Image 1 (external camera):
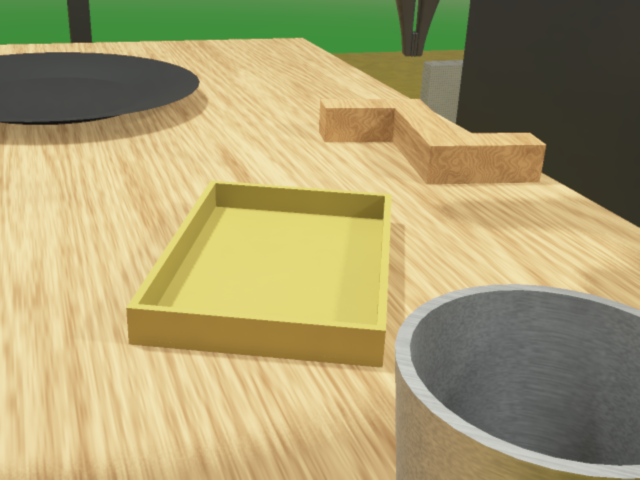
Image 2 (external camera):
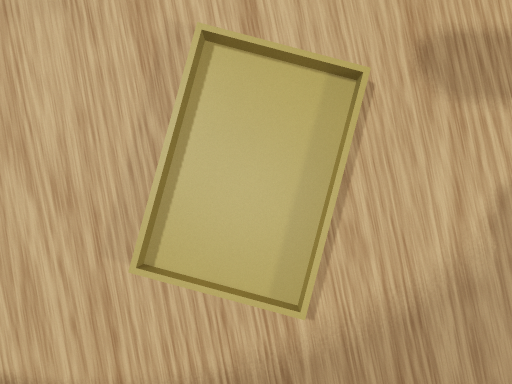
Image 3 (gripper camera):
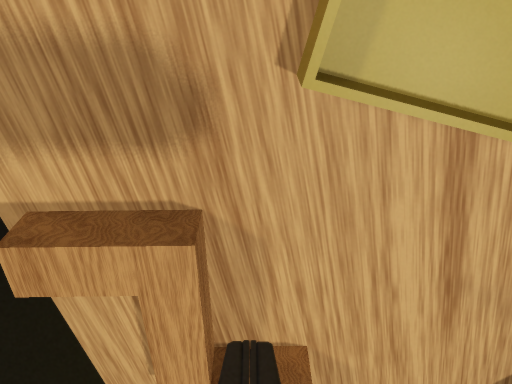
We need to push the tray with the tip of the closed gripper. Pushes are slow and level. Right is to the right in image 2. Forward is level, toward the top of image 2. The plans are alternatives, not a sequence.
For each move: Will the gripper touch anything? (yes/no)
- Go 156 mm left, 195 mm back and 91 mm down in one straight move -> yes
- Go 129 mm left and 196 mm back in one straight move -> no
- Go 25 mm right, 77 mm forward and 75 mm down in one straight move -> yes
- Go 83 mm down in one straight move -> no
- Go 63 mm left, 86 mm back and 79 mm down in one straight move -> no
